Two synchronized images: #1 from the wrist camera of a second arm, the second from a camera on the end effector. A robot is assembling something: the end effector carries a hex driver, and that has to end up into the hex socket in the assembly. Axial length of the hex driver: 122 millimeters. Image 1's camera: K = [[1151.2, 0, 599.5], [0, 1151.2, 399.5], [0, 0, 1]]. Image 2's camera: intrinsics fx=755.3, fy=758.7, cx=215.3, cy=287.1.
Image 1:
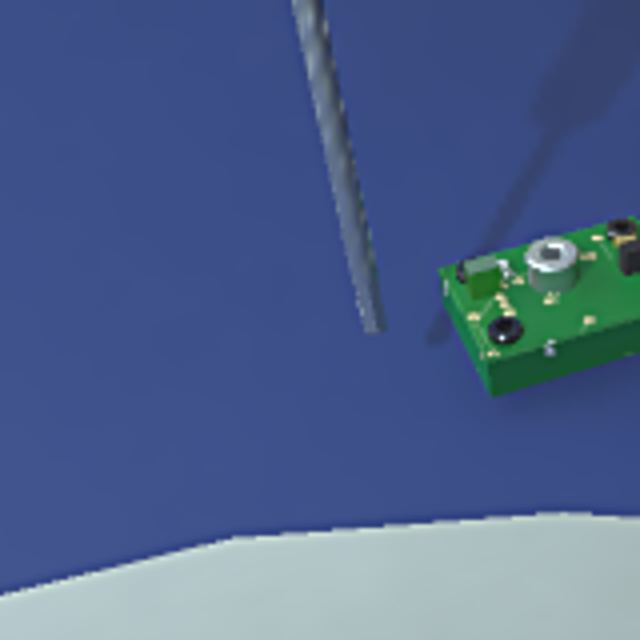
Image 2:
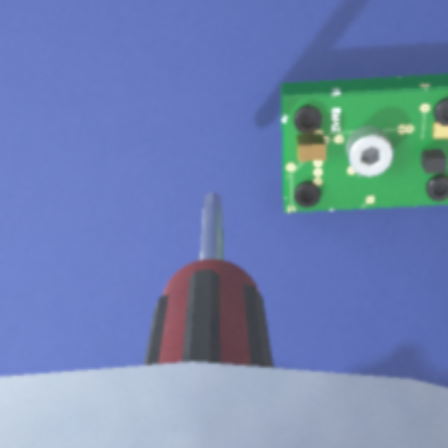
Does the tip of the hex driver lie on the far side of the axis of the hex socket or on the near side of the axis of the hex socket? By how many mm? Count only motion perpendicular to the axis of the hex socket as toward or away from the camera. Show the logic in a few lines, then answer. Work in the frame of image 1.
Image 1: tip at (376, 330), hex socket at (552, 252)
Image 2: tip at (213, 200), hex socket at (371, 157)
Let g be the gap along the axis, d the offset away from image 1's camera, and s the offset to the right in image 1
s ≈ -33.7 mm
In image 1 it looks -12.1 mm out along the axis: 0.79 g + 0.61 d + 0.06 s = -12.1
In image 2 it looks -5.1 mm out along the axis: 0.43 g - 0.73 d + 0.53 s = -5.1
Solving: g = 0.5 mm, d = -17.2 mm
So: 17.2 mm to the near side
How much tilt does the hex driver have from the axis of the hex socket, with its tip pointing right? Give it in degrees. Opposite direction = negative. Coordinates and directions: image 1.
1
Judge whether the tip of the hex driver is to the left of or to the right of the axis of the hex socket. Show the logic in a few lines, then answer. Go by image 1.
Tip at (376, 330), hex socket at (552, 252)
Gap along the axis ≈ 0.5 mm
Pushed straight in, it lands at (376, 332)
Its miss has a component of 184.0 px left
Scale that way ≈ 5.45 px/mm
Offset = 184.0 / 5.45 = 33.8 mm
So: left
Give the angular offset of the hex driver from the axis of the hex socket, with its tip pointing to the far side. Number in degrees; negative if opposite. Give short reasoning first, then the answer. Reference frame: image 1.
If it were straight, the hex driver would be seen about 50° from end-on
It's seen about 61° from end-on
Its tail end leans 61 - 50 = 11° to the far side, so its tip points to the near side
So: -11
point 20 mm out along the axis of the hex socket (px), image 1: (547, 163)
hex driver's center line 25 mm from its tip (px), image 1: (349, 199)
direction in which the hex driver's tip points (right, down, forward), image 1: [0.07, 0.83, 0.55]
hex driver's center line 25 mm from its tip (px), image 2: (212, 232)
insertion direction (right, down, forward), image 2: [0.01, -0.55, 0.84]
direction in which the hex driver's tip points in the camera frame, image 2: [0.00, -0.37, 0.93]
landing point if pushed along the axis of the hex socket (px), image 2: (213, 199)
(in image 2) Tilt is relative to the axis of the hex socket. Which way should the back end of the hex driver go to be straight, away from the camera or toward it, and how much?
Away from the camera, 11 degrees.
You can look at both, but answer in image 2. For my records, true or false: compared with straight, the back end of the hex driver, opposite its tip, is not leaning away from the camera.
True
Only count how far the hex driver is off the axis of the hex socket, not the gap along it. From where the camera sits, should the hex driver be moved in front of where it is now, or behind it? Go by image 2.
in front
